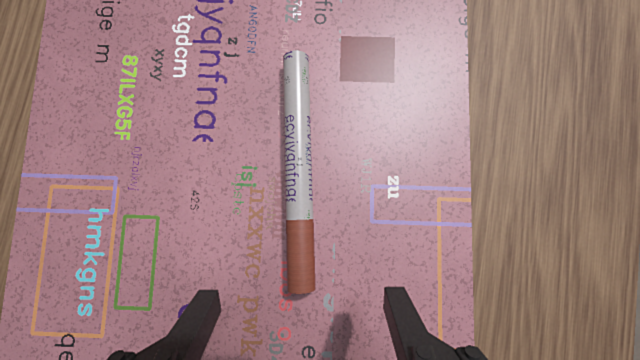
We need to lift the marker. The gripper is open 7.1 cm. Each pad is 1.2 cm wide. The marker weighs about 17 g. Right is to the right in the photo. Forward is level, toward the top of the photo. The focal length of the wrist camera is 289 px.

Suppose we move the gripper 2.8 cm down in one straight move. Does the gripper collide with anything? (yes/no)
no
